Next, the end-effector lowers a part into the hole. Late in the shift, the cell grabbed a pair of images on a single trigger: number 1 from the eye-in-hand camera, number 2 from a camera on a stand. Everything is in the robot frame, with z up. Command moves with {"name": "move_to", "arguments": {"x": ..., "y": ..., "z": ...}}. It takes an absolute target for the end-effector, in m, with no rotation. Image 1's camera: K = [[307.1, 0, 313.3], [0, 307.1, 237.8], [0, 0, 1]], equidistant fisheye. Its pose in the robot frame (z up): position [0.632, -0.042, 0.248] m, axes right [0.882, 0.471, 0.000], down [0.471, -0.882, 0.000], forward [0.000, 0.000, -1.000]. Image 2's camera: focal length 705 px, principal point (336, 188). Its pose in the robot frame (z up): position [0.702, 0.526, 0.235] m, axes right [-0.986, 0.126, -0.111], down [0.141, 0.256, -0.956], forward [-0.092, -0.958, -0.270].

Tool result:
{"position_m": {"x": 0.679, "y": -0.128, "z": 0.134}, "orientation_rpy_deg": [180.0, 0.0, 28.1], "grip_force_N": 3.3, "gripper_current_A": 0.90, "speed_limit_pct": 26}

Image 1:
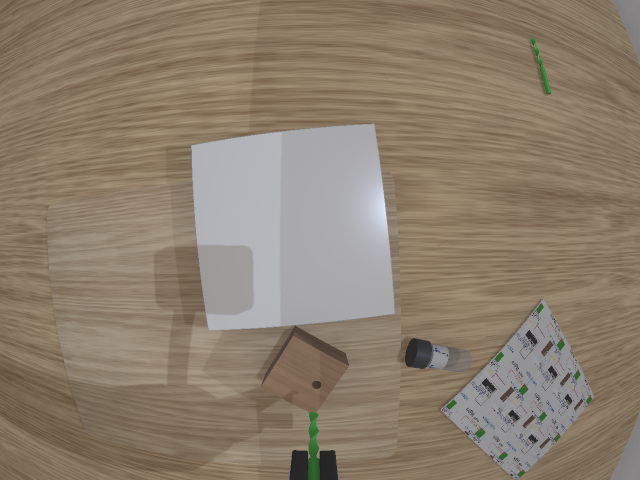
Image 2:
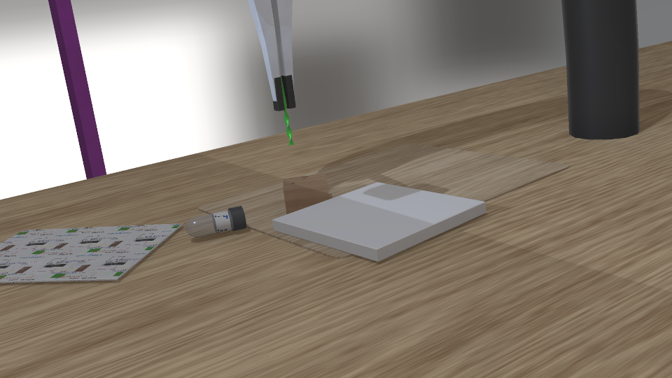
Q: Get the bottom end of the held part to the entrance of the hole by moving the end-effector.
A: {"name": "move_to", "arguments": {"x": 0.681, "y": -0.128, "z": 0.097}}
